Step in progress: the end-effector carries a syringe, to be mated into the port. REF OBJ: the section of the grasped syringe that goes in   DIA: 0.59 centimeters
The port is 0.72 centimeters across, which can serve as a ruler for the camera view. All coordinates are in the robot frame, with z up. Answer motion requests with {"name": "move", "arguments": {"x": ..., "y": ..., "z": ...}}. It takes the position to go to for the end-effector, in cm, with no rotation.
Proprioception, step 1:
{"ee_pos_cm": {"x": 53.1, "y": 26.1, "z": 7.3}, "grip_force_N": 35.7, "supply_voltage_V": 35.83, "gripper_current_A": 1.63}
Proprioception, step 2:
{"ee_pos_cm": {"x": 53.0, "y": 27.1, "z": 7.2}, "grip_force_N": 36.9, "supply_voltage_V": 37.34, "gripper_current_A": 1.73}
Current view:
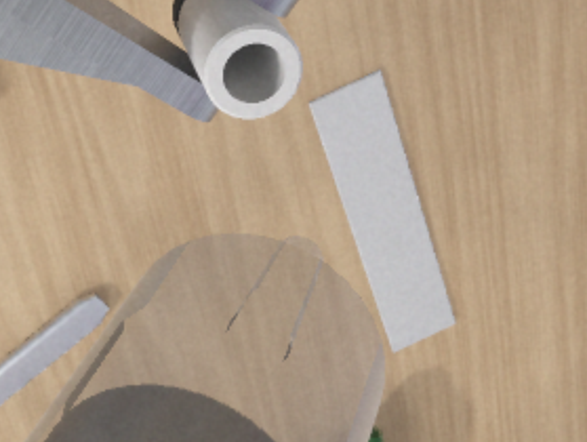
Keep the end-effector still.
{"name": "move", "arguments": {"x": 53.0, "y": 27.1, "z": 7.2}}
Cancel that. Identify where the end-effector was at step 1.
{"x": 53.1, "y": 26.1, "z": 7.3}
